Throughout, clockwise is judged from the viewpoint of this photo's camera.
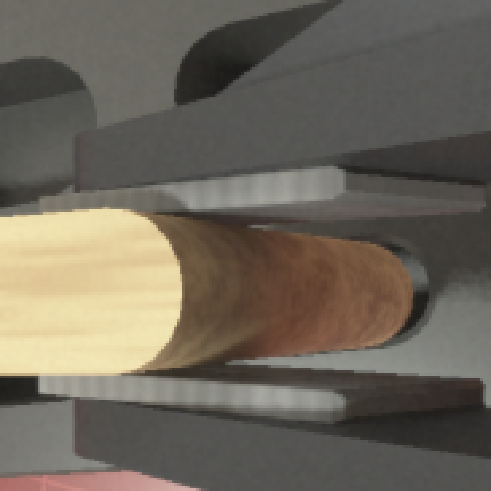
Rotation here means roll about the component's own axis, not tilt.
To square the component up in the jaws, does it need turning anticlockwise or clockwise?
clockwise
